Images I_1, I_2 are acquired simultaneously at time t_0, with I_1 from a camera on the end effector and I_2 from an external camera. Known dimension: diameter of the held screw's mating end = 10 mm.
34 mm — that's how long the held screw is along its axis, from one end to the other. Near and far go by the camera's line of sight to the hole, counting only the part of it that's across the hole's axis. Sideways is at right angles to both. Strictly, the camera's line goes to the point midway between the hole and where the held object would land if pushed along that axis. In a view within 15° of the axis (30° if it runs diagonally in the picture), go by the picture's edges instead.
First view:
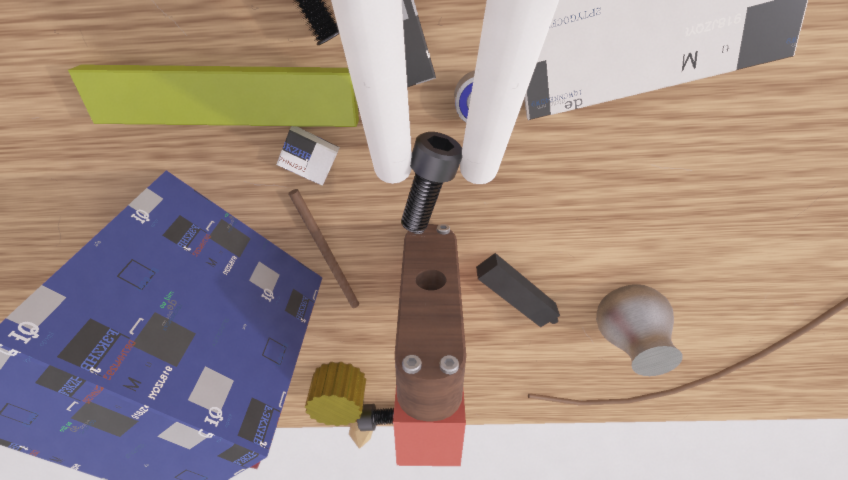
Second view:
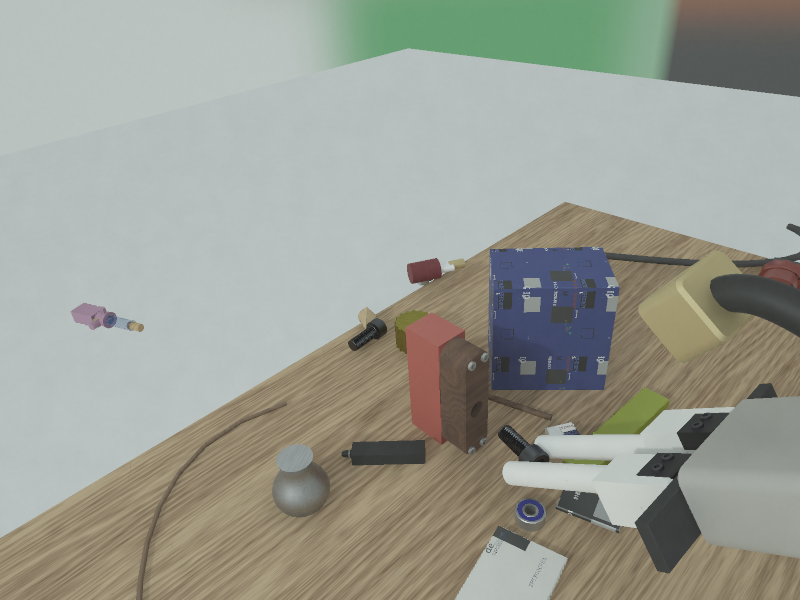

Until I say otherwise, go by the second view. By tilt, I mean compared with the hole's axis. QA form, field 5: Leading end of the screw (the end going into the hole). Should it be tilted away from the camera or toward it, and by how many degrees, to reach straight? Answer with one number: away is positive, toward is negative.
-13°
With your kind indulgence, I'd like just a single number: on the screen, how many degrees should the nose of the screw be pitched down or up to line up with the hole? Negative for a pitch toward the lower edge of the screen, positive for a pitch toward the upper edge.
-9°
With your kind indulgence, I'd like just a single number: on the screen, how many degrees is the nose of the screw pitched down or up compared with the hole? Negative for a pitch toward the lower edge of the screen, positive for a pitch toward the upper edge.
+9°
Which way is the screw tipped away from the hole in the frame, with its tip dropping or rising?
rising
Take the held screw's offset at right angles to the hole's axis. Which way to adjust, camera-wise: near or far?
Near.
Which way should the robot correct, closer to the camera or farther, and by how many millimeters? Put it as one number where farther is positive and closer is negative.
-13 mm
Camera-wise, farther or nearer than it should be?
Farther
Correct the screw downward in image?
No
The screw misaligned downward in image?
Yes
